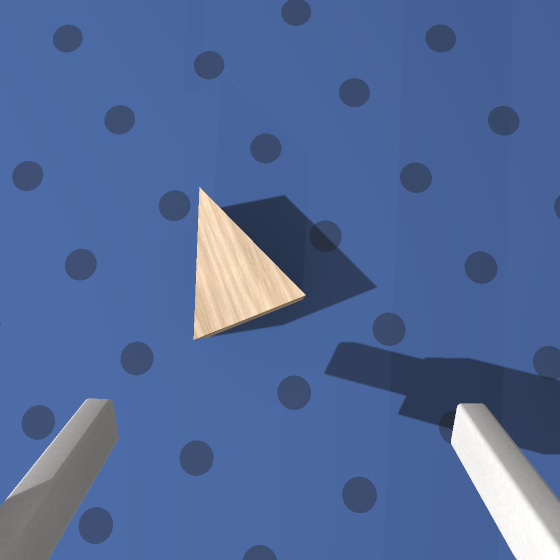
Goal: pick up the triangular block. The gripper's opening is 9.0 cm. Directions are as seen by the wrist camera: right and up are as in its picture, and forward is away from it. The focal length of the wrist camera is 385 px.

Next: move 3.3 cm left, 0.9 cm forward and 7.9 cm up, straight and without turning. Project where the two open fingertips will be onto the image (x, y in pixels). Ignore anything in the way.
(18, 138) and (326, 139)

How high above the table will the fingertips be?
6.3 cm

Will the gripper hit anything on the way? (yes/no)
no

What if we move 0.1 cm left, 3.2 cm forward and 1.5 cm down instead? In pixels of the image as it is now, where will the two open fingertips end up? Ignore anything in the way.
(151, 429) and (408, 432)

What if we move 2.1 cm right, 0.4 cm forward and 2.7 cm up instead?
(197, 315) and (522, 318)

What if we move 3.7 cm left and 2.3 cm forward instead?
(34, 394) and (308, 397)

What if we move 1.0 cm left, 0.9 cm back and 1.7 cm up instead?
(59, 364) and (428, 369)
